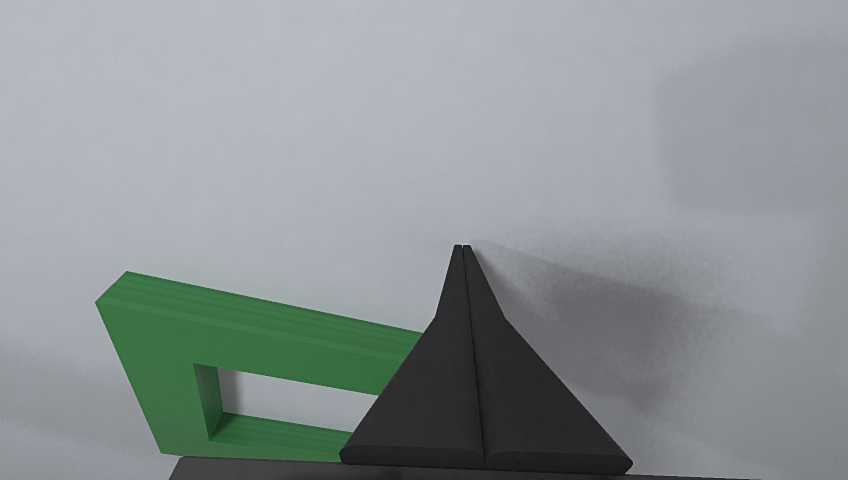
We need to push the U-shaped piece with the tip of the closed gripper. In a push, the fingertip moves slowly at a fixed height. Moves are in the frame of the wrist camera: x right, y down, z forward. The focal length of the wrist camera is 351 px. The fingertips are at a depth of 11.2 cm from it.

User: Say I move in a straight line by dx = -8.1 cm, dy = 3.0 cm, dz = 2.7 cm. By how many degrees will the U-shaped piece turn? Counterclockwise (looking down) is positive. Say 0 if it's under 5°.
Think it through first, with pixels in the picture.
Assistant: The push goes from [460, 263] to [248, 334].
In the picture, it goes mostly left.
The center of mass is at [265, 400].
The push's line passes above the center of mass.
Pushing left, above the center of mass, turns it counterclockwise.
Answer: 12
